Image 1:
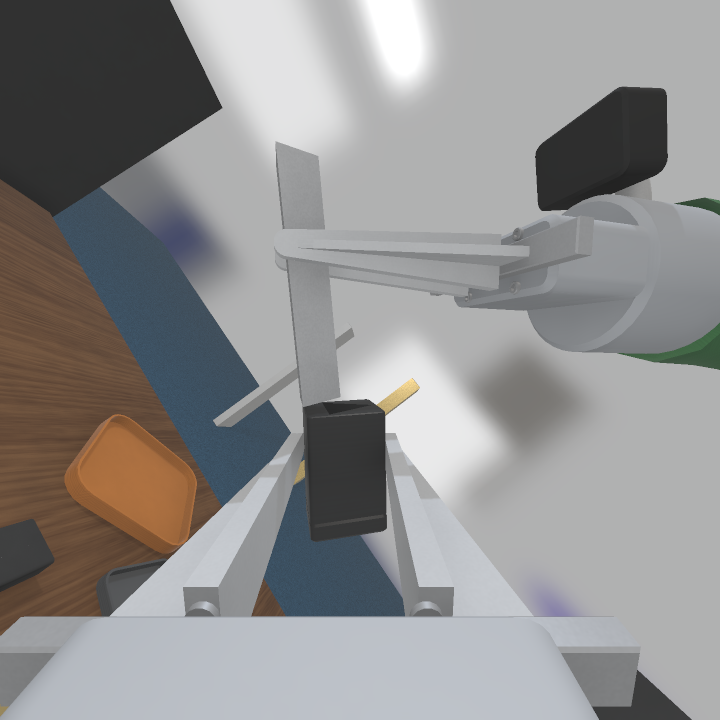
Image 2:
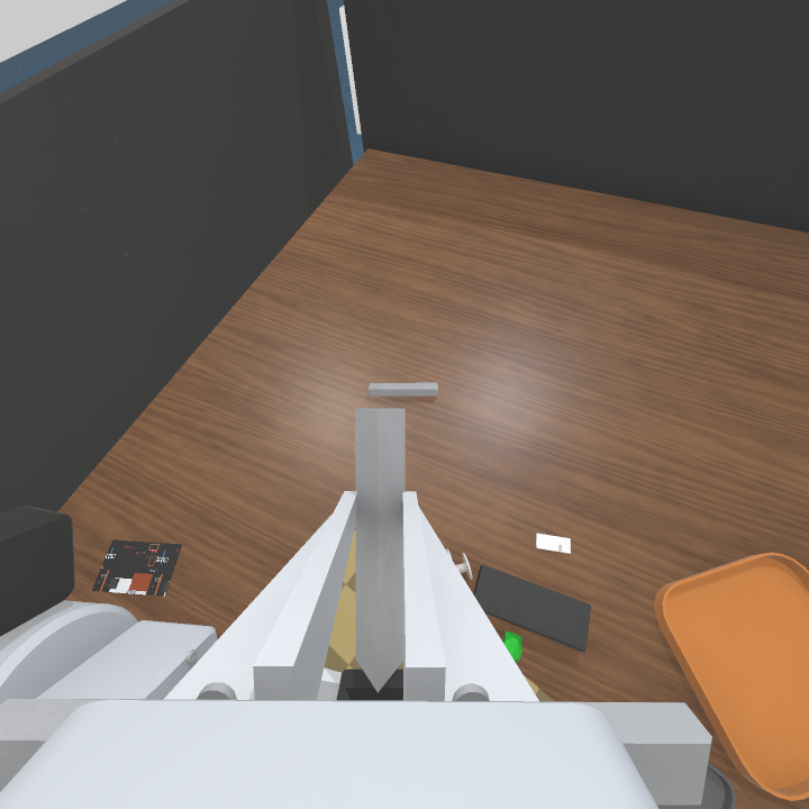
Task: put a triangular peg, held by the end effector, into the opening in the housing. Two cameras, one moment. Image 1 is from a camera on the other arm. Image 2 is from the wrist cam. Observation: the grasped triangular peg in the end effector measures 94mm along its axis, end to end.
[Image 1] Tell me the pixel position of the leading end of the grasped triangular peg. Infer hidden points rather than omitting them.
(314, 400)
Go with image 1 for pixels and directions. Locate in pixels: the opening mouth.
(341, 407)
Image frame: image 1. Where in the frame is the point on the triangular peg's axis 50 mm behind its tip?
(302, 274)
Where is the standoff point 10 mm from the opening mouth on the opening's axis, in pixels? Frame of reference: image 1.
(340, 382)
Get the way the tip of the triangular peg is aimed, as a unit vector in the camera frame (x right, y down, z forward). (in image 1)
[0.08, 0.99, 0.10]
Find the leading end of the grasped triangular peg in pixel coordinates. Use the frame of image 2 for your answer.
(379, 669)
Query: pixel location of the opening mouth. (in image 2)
(375, 704)
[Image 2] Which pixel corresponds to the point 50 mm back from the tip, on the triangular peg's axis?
(379, 532)
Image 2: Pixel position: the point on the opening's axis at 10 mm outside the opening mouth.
(375, 676)
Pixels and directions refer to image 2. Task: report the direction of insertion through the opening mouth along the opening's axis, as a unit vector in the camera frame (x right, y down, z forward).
[-0.01, 0.99, 0.10]
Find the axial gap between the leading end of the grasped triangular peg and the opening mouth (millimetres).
3 mm
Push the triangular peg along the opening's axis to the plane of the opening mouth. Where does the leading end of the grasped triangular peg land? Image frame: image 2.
(379, 677)
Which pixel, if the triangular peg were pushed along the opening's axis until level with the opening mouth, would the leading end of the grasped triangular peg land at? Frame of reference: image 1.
(315, 408)
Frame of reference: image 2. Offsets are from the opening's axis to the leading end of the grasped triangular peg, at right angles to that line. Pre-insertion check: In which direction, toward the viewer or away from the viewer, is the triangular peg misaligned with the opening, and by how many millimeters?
Away from the viewer, 11 mm
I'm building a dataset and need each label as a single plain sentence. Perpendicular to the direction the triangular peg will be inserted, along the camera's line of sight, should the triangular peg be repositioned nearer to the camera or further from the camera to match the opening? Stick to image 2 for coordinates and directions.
It should be repositioned nearer to the camera.
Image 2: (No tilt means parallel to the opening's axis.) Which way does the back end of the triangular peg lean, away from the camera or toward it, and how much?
Away from the camera, 4 degrees.
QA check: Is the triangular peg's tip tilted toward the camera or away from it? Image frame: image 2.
The tip is tilted 4° toward the camera.
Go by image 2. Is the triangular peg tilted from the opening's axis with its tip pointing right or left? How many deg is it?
0°
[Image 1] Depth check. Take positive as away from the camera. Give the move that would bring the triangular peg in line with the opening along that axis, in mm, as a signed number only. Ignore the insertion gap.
+1
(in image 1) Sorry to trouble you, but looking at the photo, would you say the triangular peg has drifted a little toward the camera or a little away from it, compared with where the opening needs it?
toward
